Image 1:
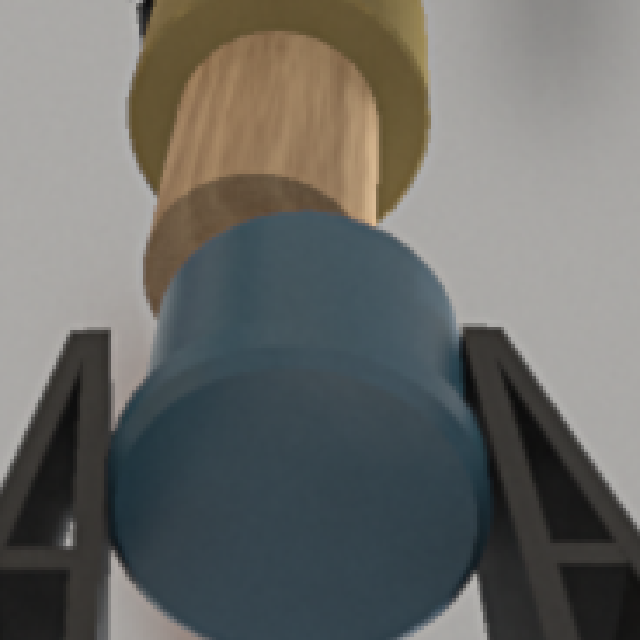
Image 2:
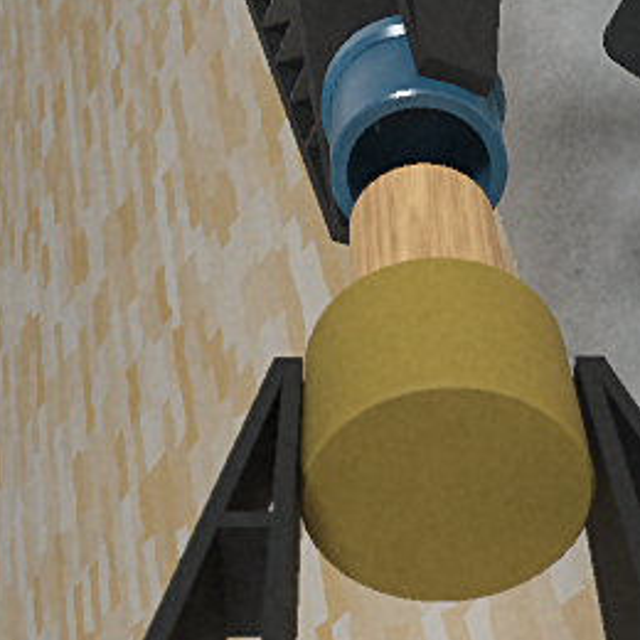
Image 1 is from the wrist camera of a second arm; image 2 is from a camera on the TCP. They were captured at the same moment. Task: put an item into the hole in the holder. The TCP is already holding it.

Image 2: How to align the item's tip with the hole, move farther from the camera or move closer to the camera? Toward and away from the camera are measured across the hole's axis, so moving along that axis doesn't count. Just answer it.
closer
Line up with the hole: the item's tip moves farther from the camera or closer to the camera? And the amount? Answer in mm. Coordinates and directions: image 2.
closer, 4.9 mm
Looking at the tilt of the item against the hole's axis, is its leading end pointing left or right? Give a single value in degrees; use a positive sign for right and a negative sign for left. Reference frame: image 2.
0
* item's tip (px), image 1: (257,278)
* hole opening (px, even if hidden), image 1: (306,342)
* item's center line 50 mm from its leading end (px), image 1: (286,49)
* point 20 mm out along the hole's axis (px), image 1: (314,227)
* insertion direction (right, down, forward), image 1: [-0.10, 0.49, -0.86]
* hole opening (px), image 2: (419,173)
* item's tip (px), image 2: (422,228)
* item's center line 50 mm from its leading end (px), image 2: (445,477)
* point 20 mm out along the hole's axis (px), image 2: (425,250)
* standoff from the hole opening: 6.5 mm
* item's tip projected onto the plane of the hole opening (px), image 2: (420,204)
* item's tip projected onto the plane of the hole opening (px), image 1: (252,317)
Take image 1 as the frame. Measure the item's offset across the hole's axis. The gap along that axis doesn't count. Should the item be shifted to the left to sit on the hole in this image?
No
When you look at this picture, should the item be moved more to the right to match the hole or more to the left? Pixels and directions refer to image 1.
right
